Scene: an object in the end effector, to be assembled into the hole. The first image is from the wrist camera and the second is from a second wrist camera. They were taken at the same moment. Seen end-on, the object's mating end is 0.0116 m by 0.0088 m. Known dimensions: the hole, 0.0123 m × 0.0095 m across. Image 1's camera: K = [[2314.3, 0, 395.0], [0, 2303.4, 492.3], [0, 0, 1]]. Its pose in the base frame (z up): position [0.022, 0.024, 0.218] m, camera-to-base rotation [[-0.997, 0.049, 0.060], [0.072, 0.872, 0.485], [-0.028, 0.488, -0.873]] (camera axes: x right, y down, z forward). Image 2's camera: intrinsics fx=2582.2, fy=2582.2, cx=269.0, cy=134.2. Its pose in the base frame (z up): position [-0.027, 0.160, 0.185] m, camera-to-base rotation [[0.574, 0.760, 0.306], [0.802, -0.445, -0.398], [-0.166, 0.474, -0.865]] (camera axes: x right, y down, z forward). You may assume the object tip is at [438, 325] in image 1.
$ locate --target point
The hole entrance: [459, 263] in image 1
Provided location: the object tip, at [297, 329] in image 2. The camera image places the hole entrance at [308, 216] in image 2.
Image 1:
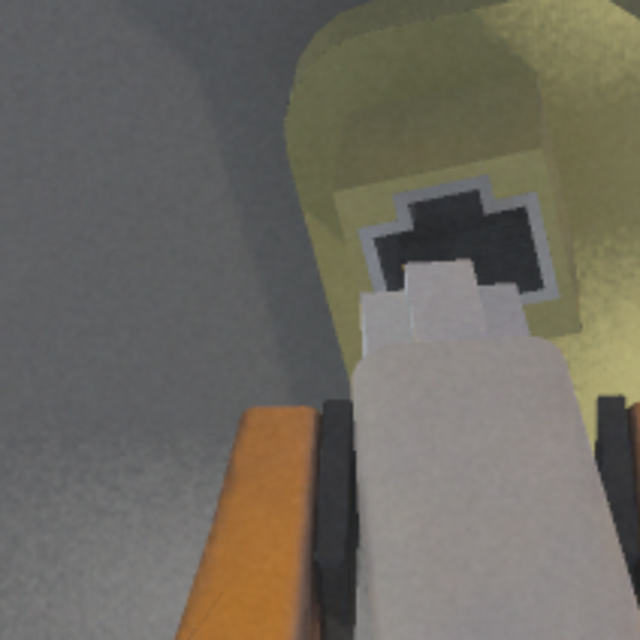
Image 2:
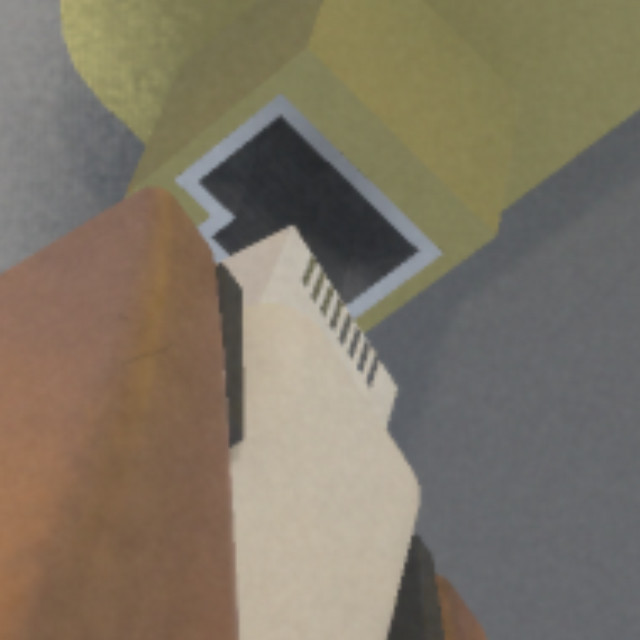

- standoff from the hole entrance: 11.0 mm
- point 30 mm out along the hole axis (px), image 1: [457, 440]
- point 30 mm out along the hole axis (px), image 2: [218, 509]
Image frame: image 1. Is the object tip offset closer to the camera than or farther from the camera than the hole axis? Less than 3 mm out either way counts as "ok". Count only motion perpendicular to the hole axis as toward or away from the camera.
ok
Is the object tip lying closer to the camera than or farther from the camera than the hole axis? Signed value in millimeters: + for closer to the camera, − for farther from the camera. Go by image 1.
-0.4
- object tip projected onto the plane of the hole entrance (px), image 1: [440, 267]
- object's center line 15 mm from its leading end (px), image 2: [251, 452]
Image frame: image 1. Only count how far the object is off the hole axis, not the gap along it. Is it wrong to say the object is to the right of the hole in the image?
Yes
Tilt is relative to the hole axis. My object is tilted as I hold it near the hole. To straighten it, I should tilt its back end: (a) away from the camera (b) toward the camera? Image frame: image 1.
b
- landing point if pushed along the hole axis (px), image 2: [325, 232]
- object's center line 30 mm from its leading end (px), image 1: [483, 547]
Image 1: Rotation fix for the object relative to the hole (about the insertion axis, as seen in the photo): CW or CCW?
CCW
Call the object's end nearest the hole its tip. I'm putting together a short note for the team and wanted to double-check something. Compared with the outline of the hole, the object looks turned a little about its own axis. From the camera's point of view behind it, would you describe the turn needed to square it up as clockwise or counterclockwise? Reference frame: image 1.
Counterclockwise
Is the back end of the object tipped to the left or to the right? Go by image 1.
right
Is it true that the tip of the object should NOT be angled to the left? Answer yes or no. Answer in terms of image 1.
yes
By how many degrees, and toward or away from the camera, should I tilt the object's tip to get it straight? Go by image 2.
7 degrees, toward the camera.
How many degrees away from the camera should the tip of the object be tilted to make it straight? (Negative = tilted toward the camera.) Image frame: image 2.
-7°
